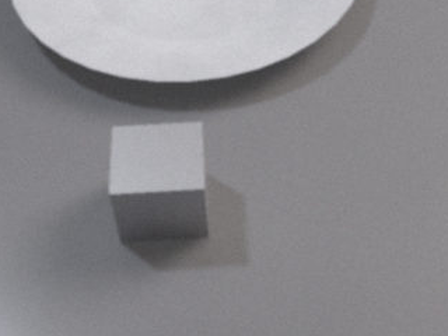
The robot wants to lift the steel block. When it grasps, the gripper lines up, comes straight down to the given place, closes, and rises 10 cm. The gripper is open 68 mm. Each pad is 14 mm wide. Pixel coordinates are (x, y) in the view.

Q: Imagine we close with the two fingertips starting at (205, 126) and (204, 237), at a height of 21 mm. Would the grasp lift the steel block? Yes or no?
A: Yes
